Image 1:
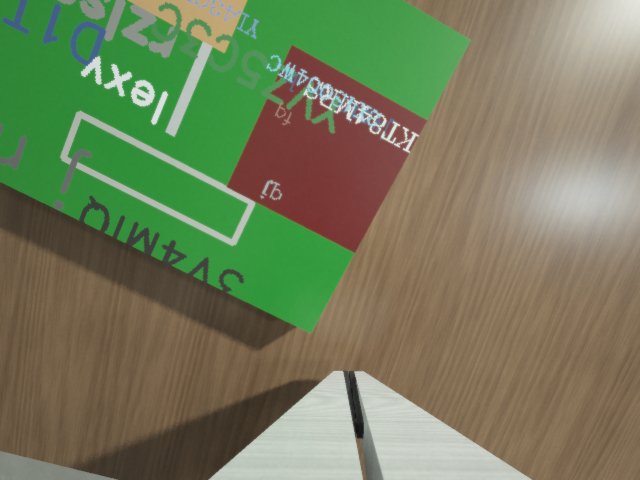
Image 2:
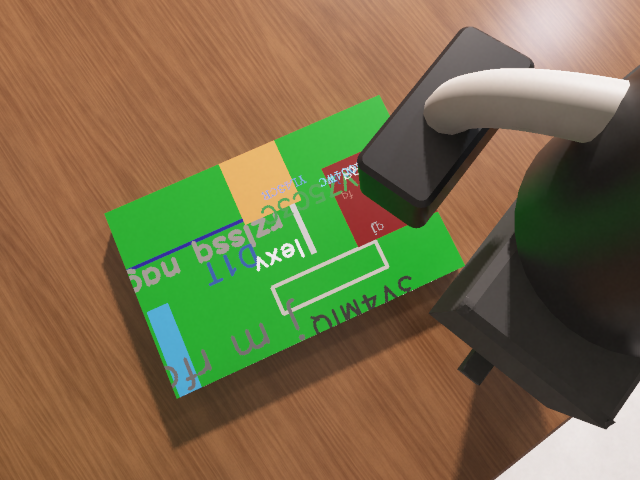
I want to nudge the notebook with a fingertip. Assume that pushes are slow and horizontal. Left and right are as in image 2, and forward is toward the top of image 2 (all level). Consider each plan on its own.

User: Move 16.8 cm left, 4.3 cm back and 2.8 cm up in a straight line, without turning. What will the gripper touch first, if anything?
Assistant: Nothing

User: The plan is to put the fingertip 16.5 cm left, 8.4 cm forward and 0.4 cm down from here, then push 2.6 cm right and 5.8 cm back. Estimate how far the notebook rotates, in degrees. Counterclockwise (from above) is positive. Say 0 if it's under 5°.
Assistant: 14

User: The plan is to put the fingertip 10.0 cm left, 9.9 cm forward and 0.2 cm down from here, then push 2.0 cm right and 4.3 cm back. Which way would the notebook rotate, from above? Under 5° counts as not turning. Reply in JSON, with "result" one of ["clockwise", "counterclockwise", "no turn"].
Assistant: {"result": "clockwise"}

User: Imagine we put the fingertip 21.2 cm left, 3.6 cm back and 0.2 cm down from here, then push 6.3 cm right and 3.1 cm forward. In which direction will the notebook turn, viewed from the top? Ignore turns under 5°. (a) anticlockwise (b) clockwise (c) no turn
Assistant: c

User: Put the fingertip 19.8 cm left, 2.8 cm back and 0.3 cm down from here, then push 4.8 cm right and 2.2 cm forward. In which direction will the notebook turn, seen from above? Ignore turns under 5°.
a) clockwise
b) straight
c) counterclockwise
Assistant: b

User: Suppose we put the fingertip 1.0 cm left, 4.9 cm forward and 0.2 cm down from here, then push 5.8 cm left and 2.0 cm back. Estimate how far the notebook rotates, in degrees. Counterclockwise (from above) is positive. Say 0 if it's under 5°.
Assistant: 0

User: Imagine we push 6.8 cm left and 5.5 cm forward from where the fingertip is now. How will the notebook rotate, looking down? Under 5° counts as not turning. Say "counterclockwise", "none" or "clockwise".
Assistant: counterclockwise

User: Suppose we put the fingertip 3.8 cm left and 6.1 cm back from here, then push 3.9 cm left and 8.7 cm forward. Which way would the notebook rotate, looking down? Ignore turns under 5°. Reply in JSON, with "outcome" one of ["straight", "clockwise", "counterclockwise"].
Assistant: {"outcome": "counterclockwise"}

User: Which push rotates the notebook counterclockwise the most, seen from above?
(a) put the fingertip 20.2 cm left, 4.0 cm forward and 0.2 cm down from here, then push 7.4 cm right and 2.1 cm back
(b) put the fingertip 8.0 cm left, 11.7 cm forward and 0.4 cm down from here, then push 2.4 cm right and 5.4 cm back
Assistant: (a)

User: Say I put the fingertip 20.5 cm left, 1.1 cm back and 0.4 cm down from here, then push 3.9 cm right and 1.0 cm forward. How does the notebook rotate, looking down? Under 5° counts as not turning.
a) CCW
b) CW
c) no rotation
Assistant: c
